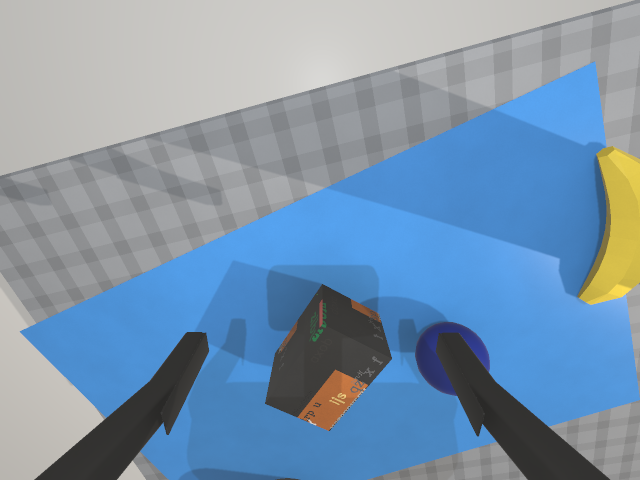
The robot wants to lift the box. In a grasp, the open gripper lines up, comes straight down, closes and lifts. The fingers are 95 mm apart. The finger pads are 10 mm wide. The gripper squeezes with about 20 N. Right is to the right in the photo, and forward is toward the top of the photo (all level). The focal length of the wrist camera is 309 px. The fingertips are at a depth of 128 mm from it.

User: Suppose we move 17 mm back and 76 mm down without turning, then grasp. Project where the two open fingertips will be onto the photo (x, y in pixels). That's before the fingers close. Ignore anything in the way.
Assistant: (250, 285) and (393, 285)

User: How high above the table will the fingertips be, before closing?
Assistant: 14 mm

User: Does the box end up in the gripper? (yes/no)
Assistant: no
